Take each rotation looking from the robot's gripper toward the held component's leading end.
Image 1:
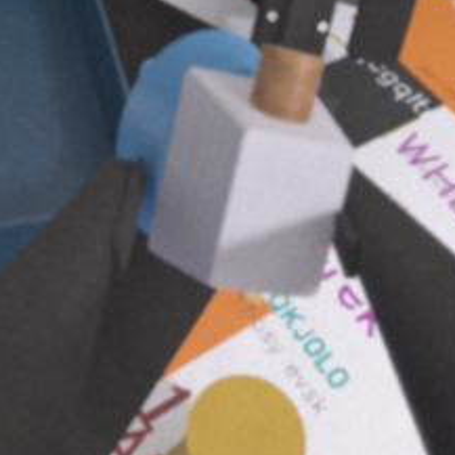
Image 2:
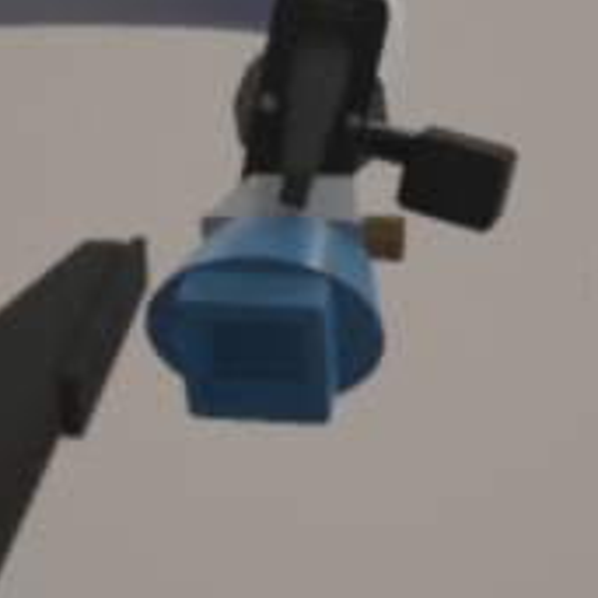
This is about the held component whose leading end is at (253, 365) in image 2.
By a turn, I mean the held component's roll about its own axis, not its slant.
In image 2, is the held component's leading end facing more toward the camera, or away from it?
toward
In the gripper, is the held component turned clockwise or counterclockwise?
clockwise
